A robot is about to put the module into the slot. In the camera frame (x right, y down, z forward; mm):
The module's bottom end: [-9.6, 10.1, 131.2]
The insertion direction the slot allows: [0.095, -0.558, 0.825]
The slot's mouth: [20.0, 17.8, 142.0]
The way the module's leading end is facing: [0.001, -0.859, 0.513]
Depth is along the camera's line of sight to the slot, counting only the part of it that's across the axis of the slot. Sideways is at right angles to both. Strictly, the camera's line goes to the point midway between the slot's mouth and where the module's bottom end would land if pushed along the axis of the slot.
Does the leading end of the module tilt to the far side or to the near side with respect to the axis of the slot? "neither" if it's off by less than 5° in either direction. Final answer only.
near side
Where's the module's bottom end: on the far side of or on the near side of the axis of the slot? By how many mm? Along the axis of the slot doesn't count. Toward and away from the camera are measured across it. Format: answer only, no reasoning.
10.8 mm to the near side
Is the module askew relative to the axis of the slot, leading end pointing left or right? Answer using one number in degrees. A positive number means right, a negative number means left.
-6
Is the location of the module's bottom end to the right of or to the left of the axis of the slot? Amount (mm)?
29.7 mm left
